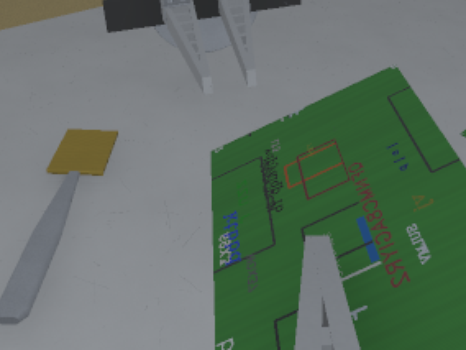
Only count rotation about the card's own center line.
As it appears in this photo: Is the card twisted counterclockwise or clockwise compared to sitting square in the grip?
counterclockwise
